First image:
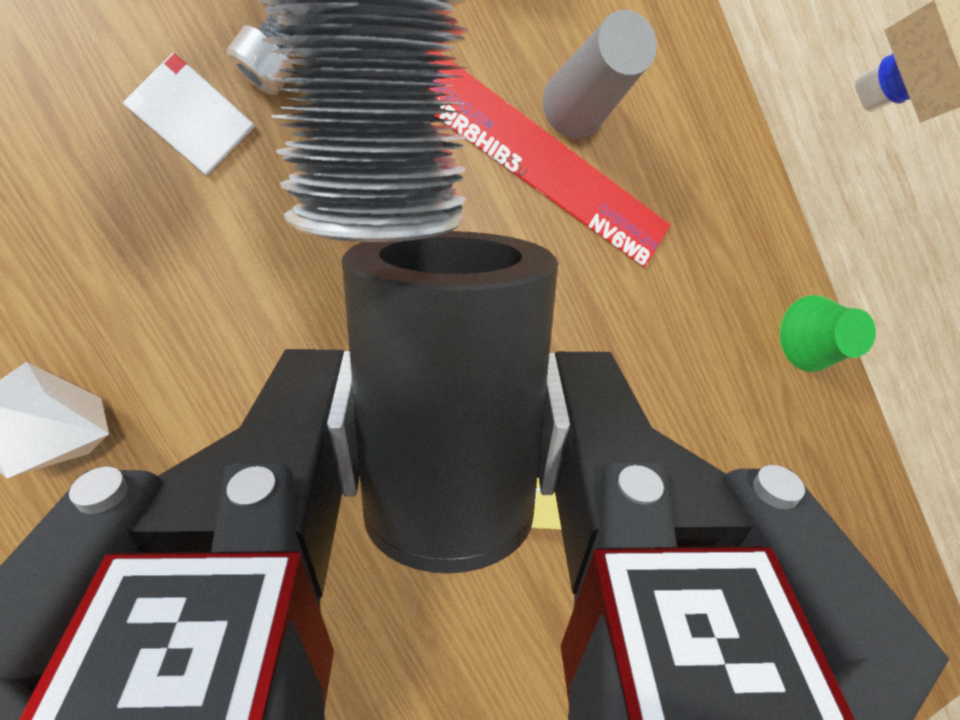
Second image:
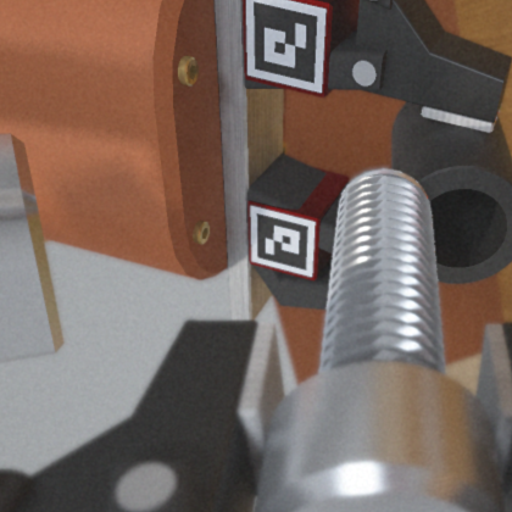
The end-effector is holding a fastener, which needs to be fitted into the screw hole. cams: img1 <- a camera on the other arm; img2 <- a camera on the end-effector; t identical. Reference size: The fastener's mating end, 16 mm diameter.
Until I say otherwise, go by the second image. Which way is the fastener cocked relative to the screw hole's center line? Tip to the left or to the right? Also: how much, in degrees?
0.3° right

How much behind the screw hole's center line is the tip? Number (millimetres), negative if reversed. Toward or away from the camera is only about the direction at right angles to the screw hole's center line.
-10

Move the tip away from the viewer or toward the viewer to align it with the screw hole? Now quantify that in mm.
10 mm away

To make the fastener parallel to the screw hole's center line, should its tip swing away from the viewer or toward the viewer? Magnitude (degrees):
0.2° toward

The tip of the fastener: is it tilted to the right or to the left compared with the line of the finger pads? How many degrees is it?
0.4° right

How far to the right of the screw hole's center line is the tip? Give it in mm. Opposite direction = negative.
-13
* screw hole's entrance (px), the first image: (451, 253)
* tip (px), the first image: (378, 222)
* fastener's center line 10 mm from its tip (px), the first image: (371, 98)
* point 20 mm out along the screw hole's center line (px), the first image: (452, 64)
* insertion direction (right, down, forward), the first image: [-0.03, 0.90, 0.44]
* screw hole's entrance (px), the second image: (461, 230)
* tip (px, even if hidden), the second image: (384, 208)
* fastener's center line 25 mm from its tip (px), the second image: (383, 299)
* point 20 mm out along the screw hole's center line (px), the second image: (472, 295)
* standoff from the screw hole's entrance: 7 mm
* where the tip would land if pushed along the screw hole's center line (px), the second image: (384, 189)
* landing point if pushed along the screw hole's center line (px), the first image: (381, 292)
